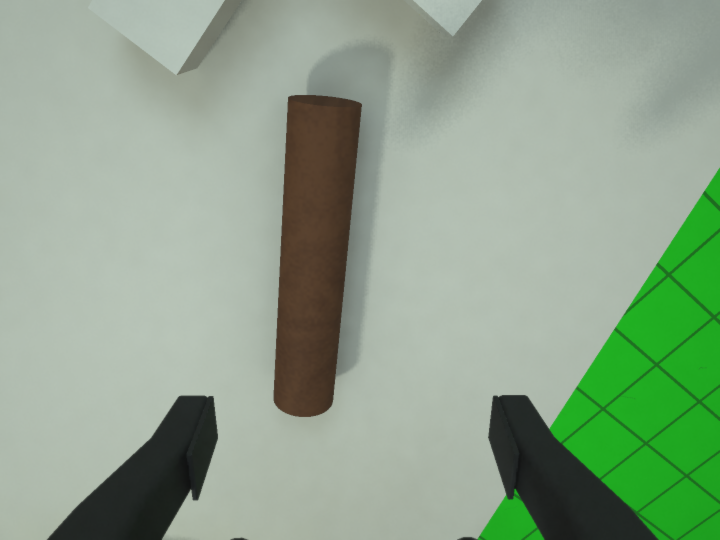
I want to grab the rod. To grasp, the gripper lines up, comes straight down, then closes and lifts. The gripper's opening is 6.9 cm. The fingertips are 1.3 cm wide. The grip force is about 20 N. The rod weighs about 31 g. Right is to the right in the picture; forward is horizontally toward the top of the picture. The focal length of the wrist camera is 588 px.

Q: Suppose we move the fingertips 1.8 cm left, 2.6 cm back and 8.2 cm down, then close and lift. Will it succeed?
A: Yes
